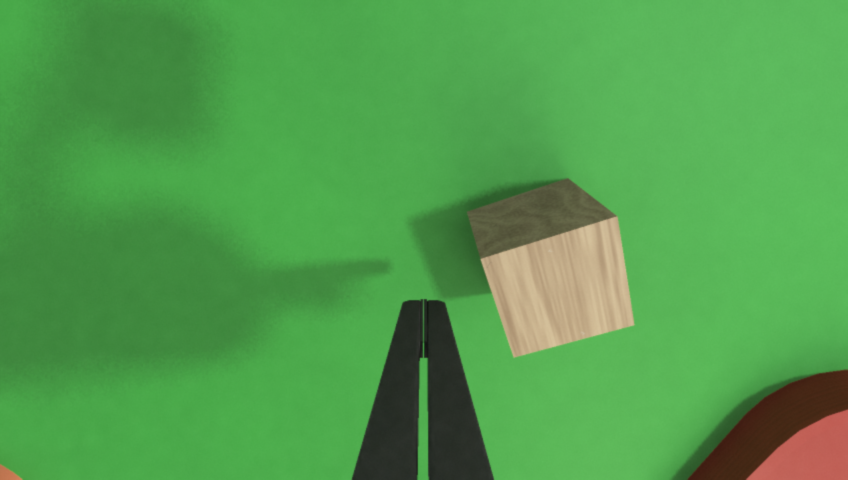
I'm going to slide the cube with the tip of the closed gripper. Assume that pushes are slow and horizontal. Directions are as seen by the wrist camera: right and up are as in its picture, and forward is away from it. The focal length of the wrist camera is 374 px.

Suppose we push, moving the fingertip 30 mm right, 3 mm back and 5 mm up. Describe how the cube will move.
It slides along with almost no turn.
